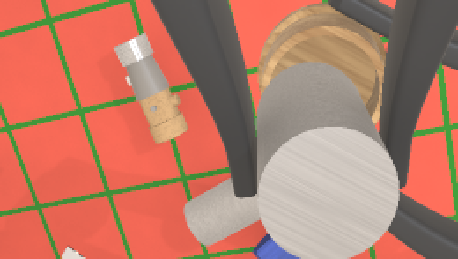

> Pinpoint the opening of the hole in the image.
(323, 93)
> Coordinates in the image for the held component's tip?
(309, 117)
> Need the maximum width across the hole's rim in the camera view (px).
114
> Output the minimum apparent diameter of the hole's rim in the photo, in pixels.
108
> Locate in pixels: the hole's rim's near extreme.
(321, 35)
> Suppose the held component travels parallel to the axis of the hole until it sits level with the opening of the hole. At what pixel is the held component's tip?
(309, 95)
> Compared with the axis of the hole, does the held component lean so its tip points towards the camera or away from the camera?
Away
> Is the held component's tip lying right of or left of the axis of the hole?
Left
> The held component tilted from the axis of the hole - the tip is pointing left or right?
Left
